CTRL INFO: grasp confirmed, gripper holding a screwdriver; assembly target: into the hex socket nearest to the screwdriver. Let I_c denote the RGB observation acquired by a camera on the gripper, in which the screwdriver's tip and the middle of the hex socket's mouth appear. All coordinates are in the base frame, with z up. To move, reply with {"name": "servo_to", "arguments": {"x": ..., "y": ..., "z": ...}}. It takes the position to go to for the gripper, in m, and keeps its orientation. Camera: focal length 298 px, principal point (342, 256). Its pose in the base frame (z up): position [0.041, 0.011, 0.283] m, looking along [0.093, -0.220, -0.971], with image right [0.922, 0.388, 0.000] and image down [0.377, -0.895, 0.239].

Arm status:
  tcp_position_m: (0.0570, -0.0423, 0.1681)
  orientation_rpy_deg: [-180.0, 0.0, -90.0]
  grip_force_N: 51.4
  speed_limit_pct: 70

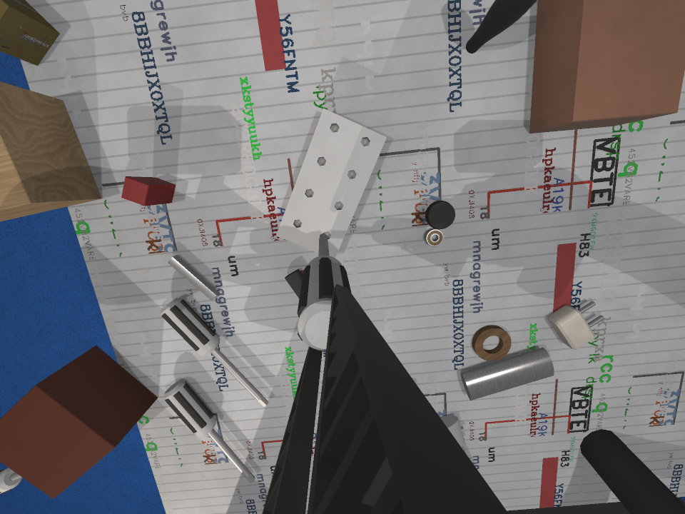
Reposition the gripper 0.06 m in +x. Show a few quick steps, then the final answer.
Now at (0.0570, -0.0423, 0.1681)
Move by (0.0600, 0.0000, 0.0000)
x: 0.0570 + 0.0600 = 0.1170
y: -0.0423 + 0.0000 = -0.0423
z: 0.1681 + 0.0000 = 0.1681
Final answer: {"name": "servo_to", "arguments": {"x": 0.1170, "y": -0.0423, "z": 0.1681}}
